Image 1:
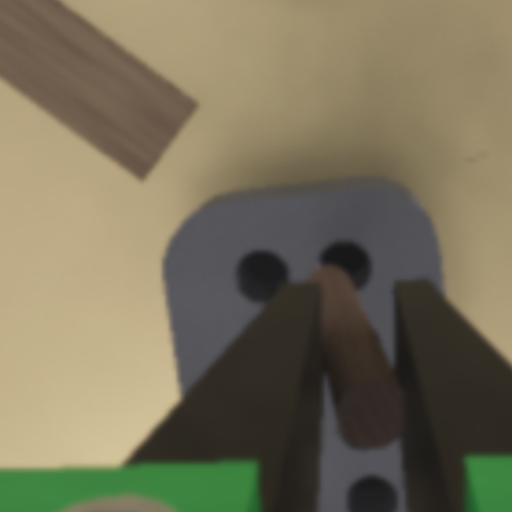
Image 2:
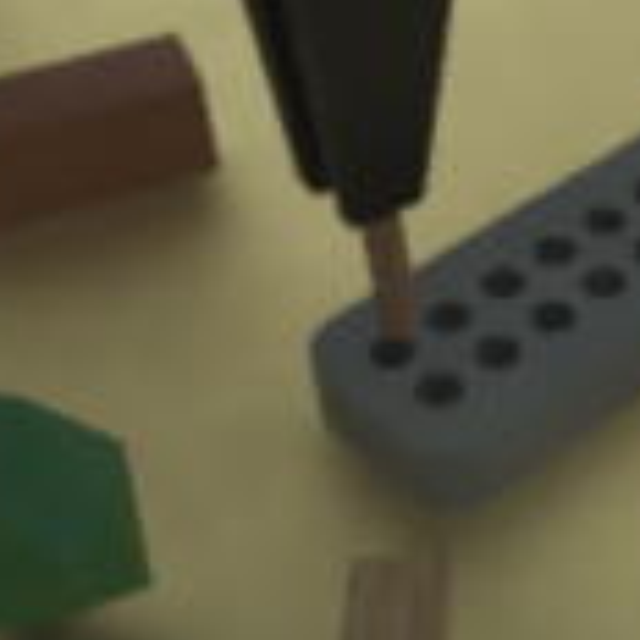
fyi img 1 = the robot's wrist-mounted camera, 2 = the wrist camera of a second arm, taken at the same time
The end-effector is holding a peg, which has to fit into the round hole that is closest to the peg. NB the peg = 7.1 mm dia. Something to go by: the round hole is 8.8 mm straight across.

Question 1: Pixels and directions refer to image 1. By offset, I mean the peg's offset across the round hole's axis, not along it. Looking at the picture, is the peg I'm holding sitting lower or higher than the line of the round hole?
lower
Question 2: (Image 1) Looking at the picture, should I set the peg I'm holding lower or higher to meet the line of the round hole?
higher
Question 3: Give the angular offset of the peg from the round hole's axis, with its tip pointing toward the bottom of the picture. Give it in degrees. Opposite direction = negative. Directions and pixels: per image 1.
0
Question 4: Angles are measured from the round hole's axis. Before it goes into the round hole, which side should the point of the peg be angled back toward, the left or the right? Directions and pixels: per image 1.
It should be angled back toward the right.
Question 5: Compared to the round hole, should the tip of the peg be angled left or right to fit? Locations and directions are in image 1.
Right.
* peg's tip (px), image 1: [328, 288]
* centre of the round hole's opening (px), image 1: [344, 267]
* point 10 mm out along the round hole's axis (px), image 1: [344, 284]
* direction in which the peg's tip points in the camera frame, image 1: [-0.13, -0.12, 0.98]
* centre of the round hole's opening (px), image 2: [391, 352]
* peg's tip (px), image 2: [403, 327]
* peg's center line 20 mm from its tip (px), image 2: [382, 231]
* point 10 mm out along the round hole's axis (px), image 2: [385, 309]
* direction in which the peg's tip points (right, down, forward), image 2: [0.12, 0.81, 0.58]
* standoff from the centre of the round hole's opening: 7 mm
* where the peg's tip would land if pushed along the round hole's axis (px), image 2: [406, 355]
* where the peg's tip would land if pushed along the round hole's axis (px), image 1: [329, 277]
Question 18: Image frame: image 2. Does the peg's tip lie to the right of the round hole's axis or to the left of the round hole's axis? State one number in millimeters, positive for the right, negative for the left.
3
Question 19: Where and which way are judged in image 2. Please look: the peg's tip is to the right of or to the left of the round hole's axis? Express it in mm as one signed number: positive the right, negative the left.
3
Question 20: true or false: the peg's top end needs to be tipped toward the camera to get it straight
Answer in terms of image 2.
true
